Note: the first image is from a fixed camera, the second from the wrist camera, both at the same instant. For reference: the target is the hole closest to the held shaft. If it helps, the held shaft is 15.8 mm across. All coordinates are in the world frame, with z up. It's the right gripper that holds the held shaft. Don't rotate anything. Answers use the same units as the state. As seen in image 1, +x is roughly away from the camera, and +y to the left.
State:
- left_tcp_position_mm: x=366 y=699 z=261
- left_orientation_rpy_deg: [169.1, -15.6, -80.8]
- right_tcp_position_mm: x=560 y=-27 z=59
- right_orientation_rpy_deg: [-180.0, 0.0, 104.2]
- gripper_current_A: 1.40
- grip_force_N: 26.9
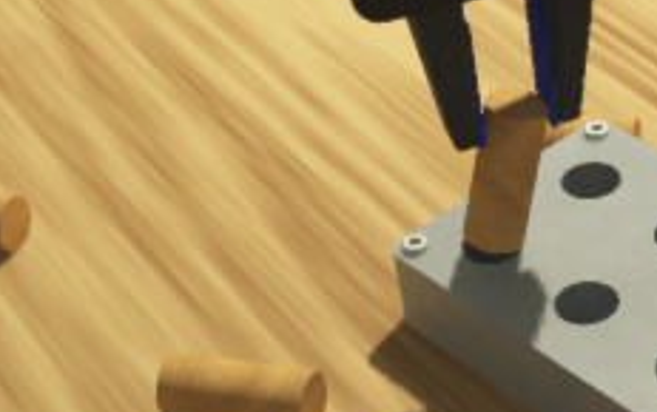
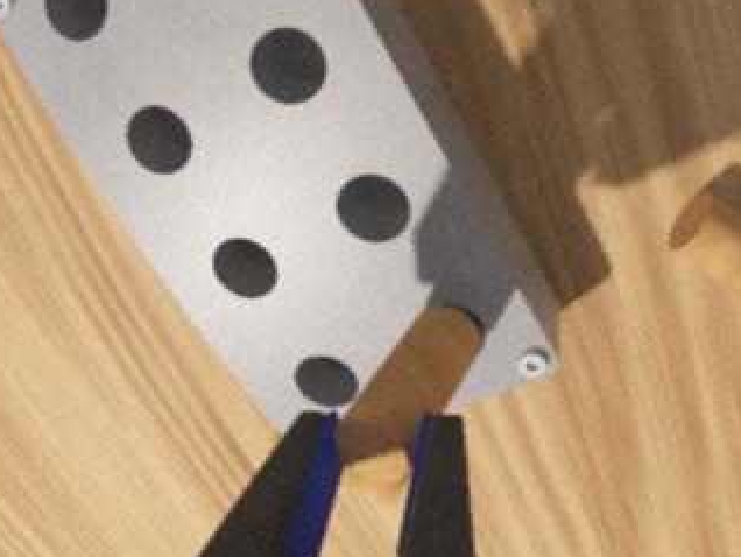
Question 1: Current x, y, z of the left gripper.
x=366 y=699 z=261
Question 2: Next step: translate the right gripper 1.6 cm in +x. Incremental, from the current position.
x=16 y=0 z=0
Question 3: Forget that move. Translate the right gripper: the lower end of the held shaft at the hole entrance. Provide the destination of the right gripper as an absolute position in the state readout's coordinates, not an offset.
x=563 y=-26 z=54
